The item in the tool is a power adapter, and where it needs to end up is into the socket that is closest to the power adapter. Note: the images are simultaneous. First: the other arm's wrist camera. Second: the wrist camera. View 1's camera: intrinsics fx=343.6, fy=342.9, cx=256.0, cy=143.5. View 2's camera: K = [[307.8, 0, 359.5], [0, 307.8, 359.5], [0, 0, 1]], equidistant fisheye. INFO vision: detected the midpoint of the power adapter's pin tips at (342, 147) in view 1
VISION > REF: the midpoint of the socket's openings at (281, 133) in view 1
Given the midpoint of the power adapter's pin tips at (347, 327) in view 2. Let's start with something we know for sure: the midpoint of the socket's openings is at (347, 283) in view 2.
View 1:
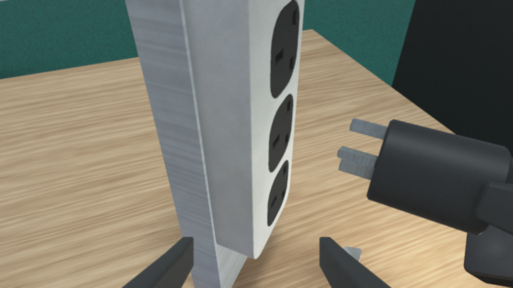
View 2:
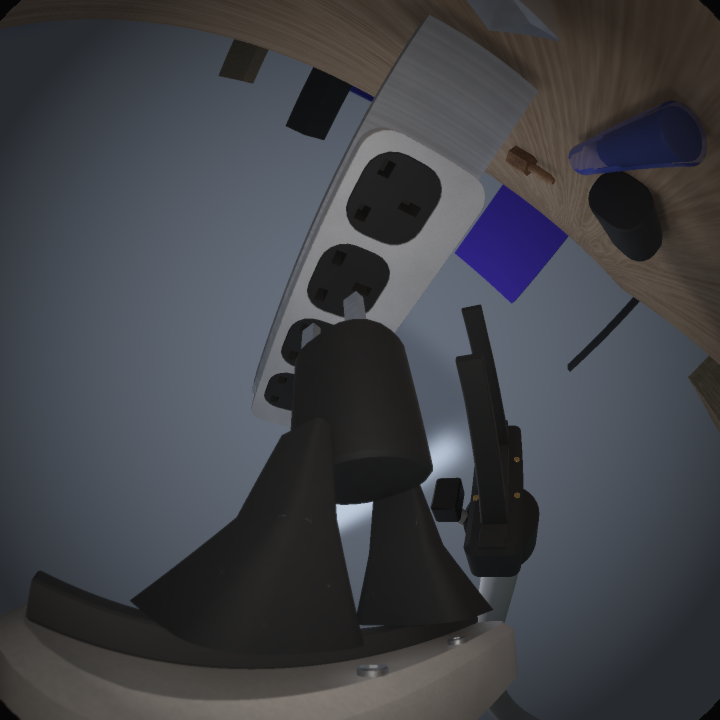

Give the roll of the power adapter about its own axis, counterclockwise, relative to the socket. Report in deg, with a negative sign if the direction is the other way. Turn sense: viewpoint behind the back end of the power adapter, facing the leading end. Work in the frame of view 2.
-25

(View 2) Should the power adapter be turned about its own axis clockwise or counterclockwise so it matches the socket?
Counterclockwise

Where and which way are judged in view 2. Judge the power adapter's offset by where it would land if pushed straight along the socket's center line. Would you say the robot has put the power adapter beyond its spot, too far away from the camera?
Yes

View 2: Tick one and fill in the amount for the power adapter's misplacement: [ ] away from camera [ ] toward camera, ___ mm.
Away from camera, 0.9 mm

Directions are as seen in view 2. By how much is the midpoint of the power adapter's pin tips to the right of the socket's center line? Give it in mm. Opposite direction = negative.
-0.5

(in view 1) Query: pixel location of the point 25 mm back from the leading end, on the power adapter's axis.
(394, 163)

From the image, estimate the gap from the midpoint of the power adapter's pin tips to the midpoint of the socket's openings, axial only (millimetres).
32.1

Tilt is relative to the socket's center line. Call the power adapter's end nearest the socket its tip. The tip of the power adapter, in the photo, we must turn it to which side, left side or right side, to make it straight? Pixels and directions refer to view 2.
right

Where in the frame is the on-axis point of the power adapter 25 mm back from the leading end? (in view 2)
(351, 374)

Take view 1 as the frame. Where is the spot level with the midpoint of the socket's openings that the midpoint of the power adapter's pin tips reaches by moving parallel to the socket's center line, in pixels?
(281, 132)

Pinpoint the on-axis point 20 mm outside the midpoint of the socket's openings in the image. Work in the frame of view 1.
(318, 143)

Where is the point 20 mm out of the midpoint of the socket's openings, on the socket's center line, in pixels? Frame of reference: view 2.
(348, 307)

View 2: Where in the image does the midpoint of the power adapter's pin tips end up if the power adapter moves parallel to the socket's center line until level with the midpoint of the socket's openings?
(346, 285)
